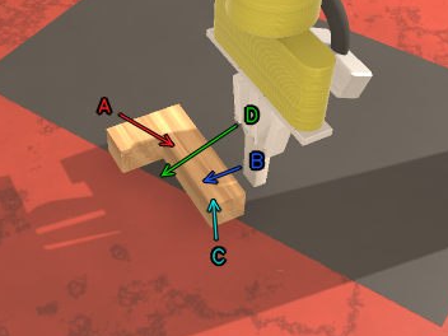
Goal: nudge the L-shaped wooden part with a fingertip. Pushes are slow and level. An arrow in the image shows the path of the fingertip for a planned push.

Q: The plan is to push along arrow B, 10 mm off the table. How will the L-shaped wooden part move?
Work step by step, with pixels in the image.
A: The push goes from (240, 167) to (205, 181).
In the image, it goes mostly left.
The center of mass is at (179, 158).
The push's line passes below the center of mass.
Pushing left, below the center of mass, turns it clockwise.
Answer: It slides, and turns clockwise by about 15° (seen from above).
